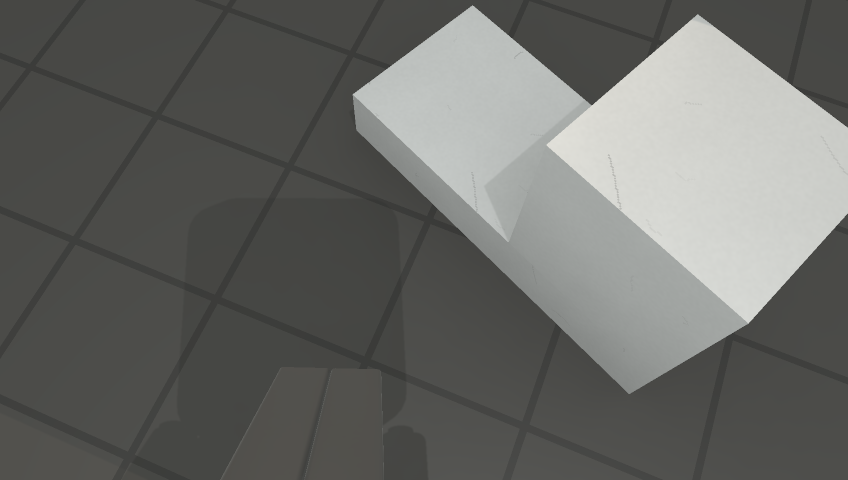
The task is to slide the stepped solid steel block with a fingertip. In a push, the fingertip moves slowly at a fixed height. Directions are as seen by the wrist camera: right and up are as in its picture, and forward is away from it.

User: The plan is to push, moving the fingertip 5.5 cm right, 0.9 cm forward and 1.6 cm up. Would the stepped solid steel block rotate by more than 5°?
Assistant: Yes.
